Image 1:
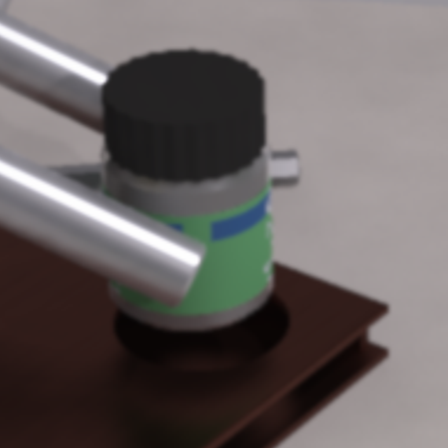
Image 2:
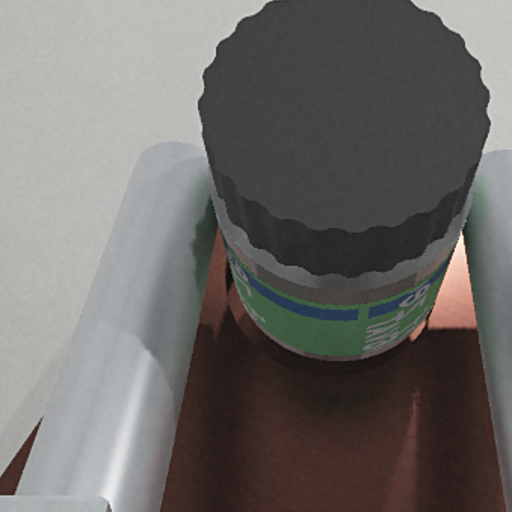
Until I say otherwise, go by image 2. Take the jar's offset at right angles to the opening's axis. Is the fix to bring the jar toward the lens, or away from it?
Away from the lens, 1.8 mm.
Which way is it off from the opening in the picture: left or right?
Right
